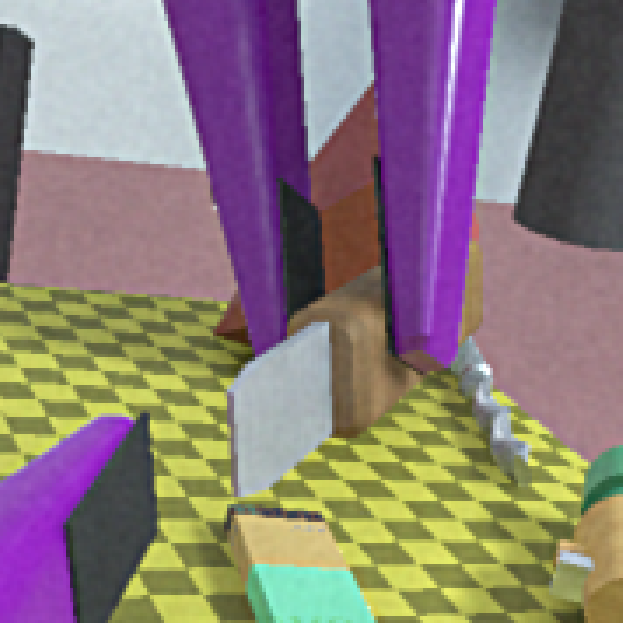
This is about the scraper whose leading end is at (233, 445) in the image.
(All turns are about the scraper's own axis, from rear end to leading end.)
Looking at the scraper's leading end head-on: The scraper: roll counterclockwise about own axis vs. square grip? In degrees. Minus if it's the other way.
-13

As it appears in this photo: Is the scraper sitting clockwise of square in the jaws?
yes

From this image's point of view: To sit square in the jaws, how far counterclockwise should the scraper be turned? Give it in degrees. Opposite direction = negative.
13

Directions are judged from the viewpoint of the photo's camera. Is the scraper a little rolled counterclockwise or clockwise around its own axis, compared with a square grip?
clockwise
